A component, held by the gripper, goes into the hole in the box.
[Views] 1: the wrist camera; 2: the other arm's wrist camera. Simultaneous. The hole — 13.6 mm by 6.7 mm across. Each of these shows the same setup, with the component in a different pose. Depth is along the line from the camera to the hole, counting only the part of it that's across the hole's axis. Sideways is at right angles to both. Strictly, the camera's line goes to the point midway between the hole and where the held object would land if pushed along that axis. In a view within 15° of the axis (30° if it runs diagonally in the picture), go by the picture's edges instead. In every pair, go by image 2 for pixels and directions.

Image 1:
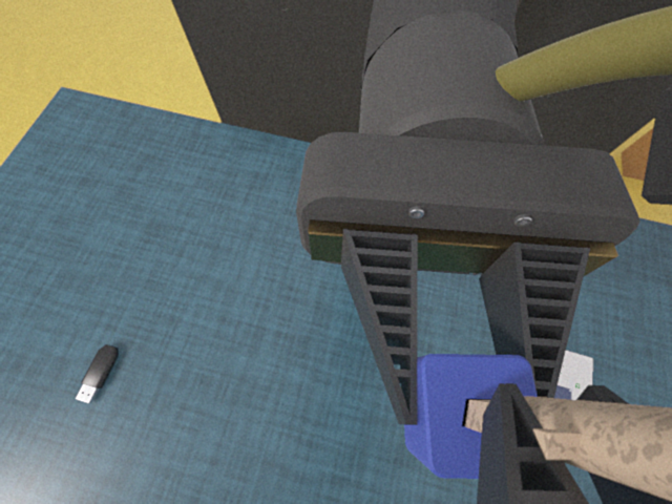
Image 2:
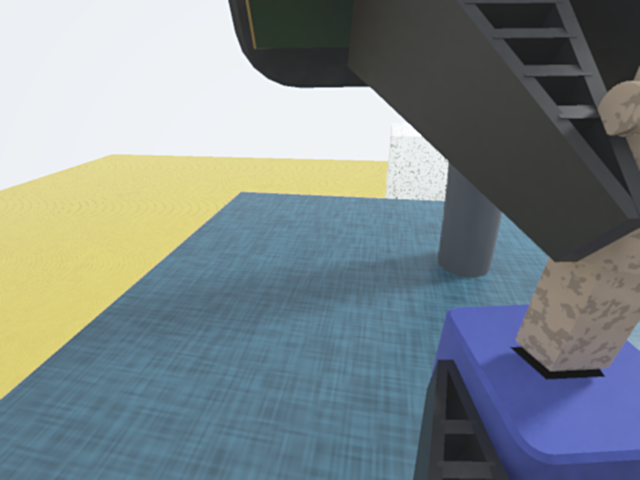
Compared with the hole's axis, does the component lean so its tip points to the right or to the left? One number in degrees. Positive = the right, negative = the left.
0

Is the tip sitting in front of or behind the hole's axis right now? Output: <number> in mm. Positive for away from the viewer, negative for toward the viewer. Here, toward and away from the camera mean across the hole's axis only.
0

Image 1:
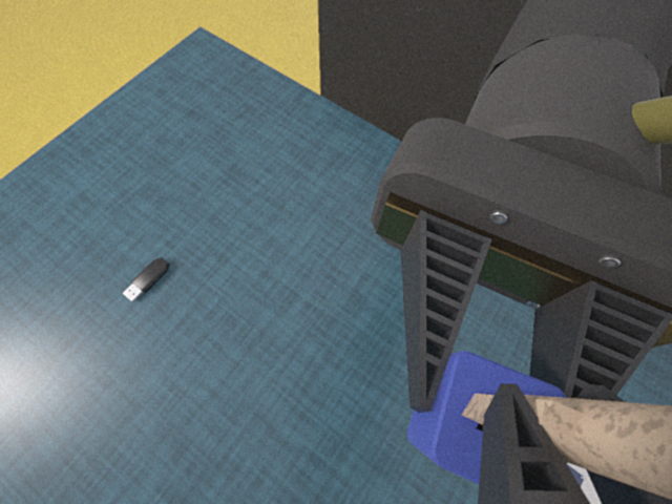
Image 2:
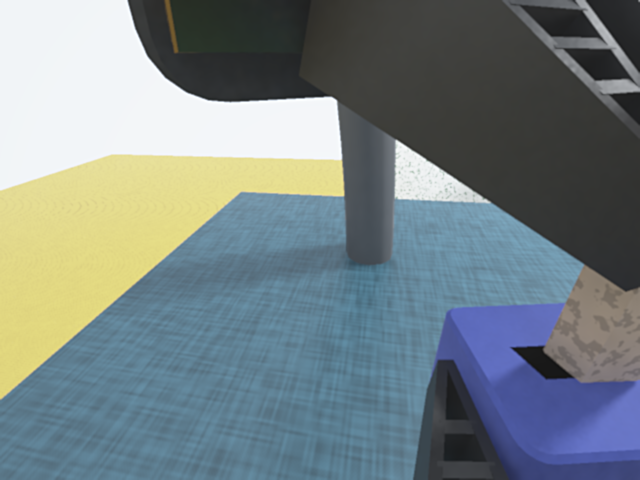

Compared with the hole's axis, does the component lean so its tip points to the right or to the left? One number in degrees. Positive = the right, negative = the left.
0

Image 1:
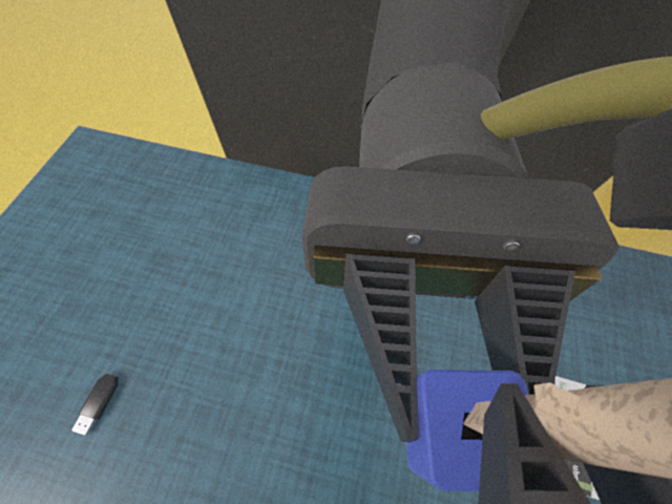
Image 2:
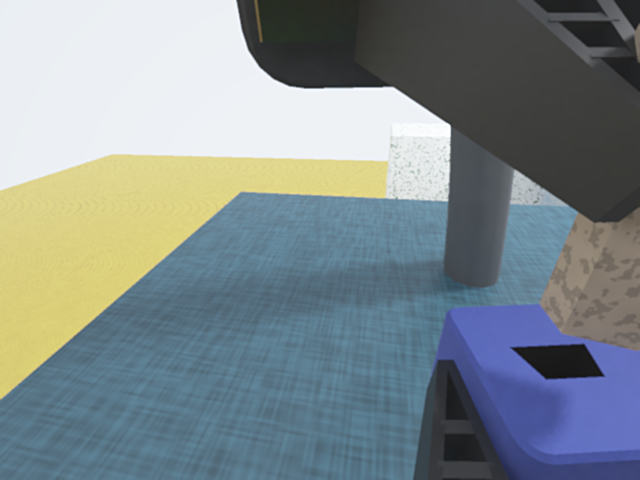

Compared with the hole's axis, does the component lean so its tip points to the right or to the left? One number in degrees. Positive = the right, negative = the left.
0

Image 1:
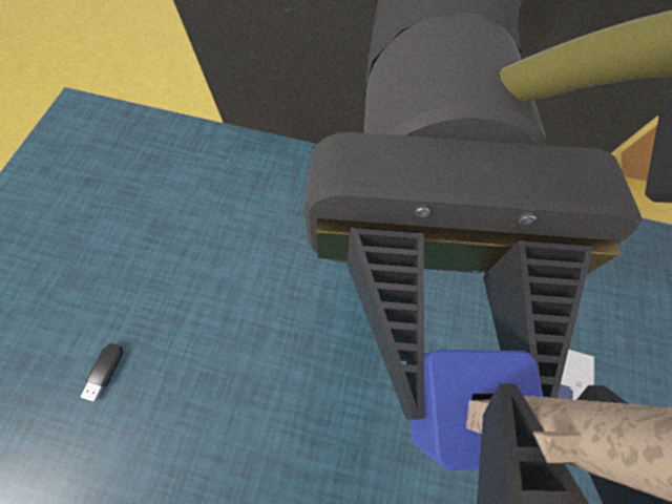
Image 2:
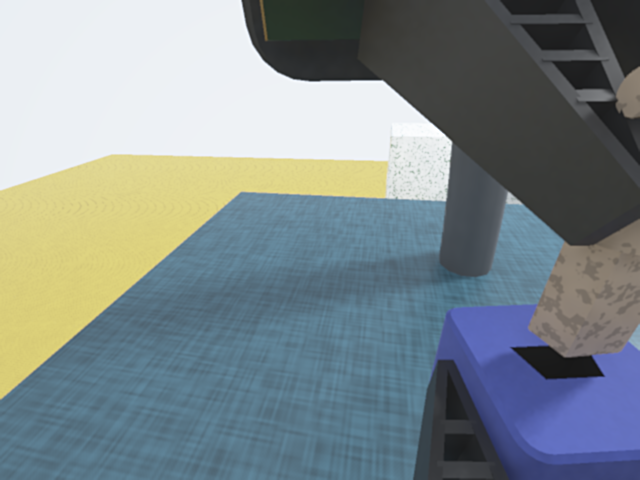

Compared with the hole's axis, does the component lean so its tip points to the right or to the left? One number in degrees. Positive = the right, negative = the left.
0

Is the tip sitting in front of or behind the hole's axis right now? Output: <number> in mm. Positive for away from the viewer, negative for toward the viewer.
+3

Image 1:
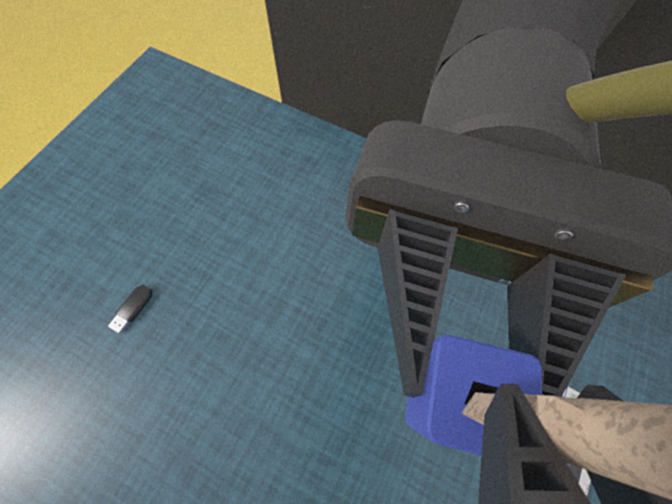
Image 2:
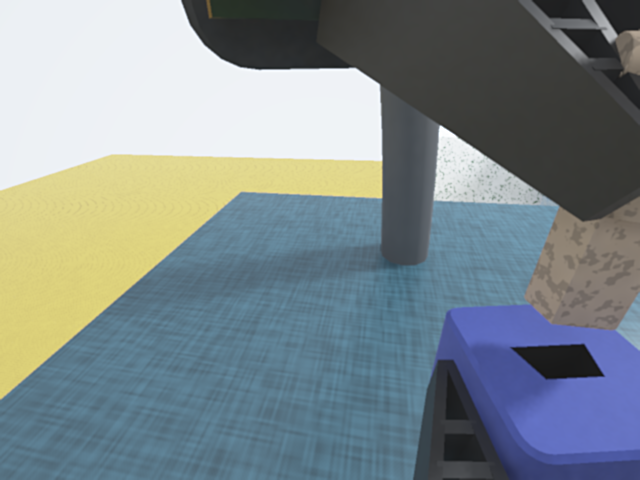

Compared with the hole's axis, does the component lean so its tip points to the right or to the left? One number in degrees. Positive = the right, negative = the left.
0

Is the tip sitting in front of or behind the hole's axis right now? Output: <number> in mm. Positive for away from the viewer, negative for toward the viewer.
+5

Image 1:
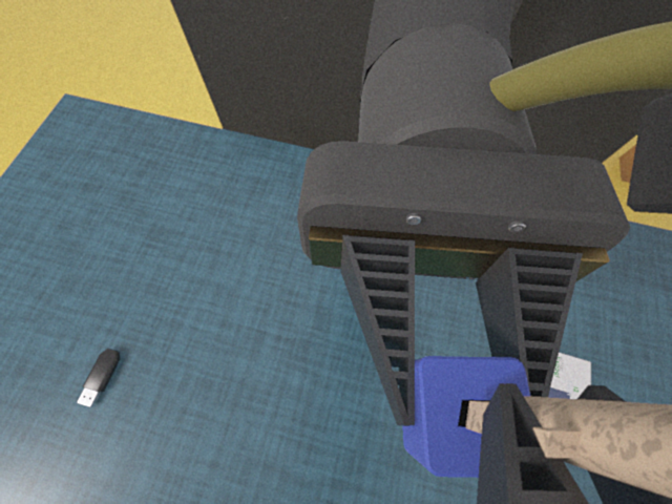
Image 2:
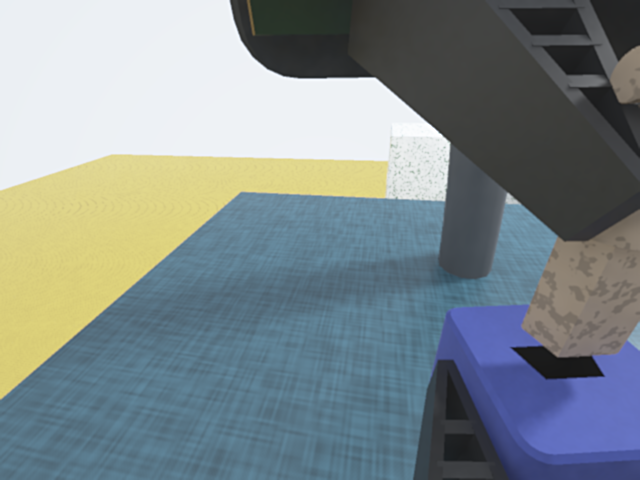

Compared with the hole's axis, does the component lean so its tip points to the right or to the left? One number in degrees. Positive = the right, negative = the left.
0

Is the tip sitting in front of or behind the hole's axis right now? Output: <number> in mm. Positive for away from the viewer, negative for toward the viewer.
0
